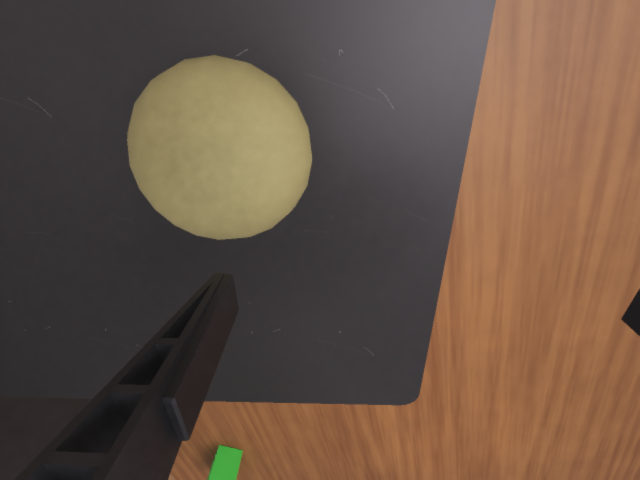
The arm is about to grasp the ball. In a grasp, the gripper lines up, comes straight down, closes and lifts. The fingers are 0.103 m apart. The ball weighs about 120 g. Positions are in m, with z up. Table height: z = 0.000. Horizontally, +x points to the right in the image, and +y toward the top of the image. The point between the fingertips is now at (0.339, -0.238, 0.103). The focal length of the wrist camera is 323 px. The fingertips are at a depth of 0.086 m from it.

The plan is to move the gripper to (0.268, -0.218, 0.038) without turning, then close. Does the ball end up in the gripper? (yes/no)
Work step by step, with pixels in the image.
Open fingertips: (104, 153) and (349, 154)
Their height above the table: 0.038 m
Way in: clear.
The fingers overlap it by 0.034 m from their tips.
Width at the pads: 0.071 m
Once gripped, the pads press on it about 10° from head-on.
Weight: about 120 g
Center of mass: (226, 154), 0.001 m horizontally from the middle of where it's gripped
The pads can hold that.
Answer: yes
